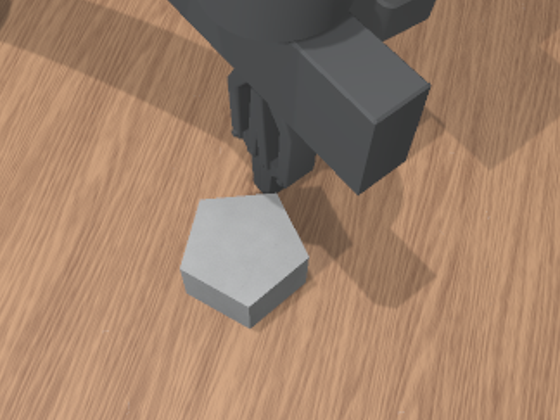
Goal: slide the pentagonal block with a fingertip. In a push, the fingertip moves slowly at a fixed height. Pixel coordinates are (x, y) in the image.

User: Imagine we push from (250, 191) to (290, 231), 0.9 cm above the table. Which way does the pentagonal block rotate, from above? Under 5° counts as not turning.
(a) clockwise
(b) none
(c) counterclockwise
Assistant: a
